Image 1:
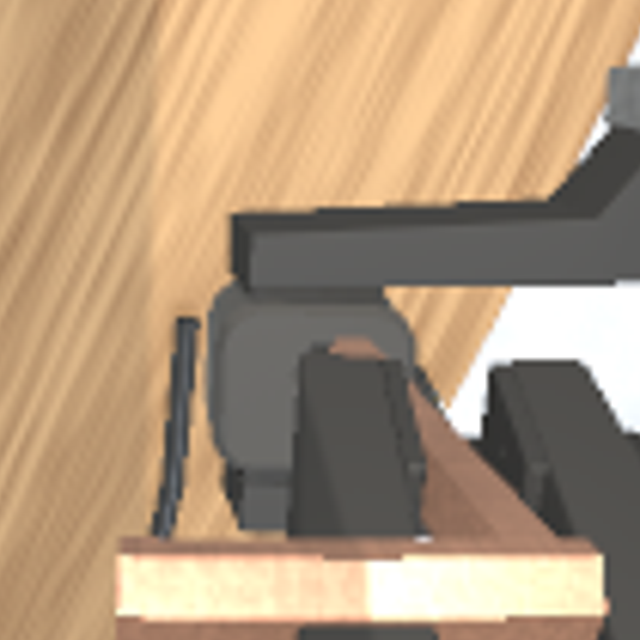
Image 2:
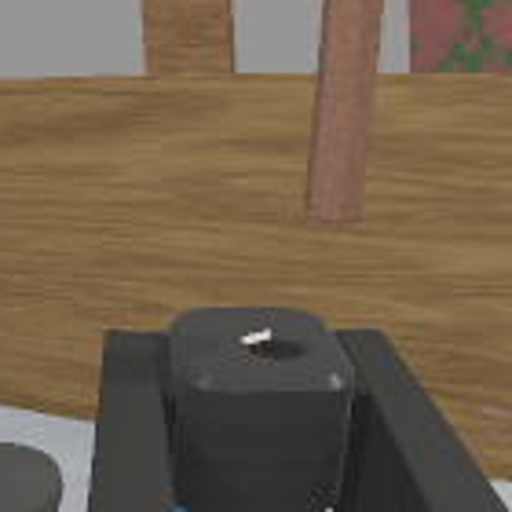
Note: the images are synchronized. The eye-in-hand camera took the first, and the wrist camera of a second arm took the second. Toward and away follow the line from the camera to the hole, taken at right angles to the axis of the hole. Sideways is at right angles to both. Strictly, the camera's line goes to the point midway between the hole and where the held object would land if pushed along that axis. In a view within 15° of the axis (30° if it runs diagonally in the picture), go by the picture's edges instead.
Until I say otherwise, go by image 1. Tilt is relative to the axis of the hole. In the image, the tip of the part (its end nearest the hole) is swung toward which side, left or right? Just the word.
left
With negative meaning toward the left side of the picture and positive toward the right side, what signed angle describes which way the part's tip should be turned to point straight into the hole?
+2°
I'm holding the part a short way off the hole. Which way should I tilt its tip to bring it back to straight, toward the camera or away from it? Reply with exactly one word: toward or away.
toward
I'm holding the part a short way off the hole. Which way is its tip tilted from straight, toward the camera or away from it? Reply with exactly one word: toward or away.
away
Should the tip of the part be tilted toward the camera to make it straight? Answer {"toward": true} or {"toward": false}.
{"toward": true}
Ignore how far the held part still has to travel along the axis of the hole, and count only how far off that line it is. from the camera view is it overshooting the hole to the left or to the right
to the right
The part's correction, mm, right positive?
-2.4 mm
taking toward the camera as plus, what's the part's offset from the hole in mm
+4.1 mm
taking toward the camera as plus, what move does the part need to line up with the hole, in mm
-4.1 mm
